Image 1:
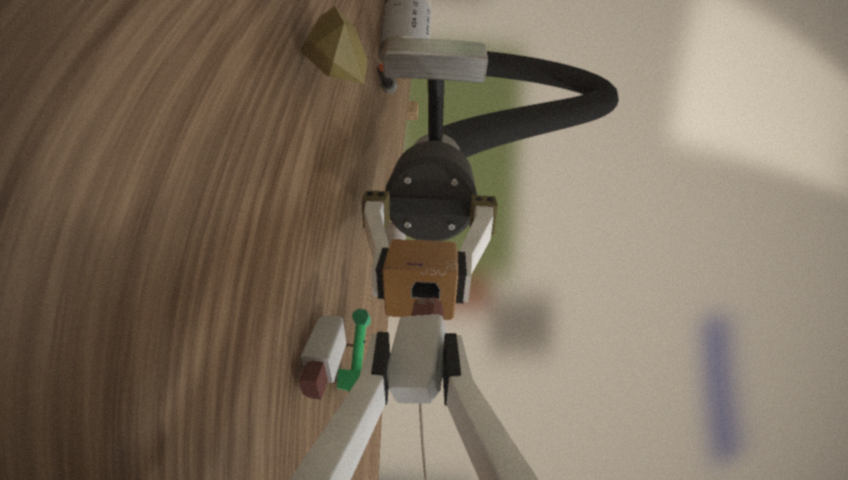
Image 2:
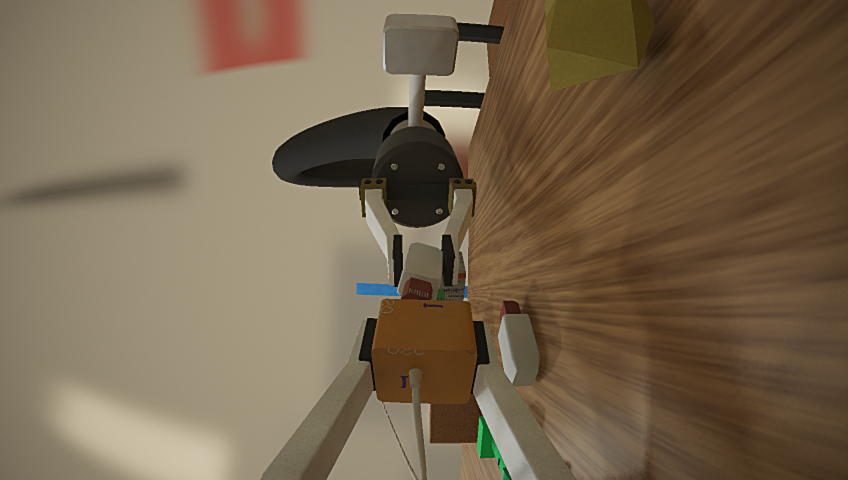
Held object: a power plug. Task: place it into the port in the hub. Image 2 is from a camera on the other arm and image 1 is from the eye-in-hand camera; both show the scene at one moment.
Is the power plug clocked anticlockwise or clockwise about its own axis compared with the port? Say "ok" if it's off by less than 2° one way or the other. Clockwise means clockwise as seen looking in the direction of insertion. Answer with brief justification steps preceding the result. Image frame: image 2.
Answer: Across its tip, its midline runs from (400, 299) to (430, 308)
Matched to the port, that would run from (400, 302) to (430, 305)
So it's rolled about 14° anticlockwise
Final answer: anticlockwise

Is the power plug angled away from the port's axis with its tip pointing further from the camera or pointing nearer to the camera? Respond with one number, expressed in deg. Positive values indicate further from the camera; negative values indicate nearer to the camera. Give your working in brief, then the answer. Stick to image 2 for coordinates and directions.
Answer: Tip at (415, 304)
30 mm back along its center line: (422, 269)
If it were straight, that would be at (417, 266)
The difference has a component of 2.8 px further from the camera
At about 1.67 px/mm, that's 2.8 / 1.67 = 1.7 mm
Its back end leans asin(1.7 / 30) = 3° that way, so its tip points nearer to the camera
Final answer: -3

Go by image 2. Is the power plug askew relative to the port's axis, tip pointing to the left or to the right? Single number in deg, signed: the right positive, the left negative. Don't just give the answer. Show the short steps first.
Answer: Tip at (415, 304)
30 mm back along its center line: (422, 269)
If it were straight, that would be at (417, 266)
The difference has a component of 4.5 px to the right
At about 2.0 px/mm, that's 4.5 / 2.0 = 2.2 mm
Its back end leans asin(2.2 / 30) = 4° that way, so its tip points to the left
Final answer: -4
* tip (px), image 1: (427, 305)
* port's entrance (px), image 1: (425, 290)
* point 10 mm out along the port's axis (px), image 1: (424, 303)
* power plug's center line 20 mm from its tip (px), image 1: (421, 338)
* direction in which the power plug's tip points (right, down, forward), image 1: [0.13, -0.56, 0.82]
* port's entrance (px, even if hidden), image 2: (418, 321)
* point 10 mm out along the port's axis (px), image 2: (419, 305)
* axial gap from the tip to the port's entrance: 11.1 mm
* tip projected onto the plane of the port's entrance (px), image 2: (414, 321)
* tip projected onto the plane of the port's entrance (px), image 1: (429, 290)
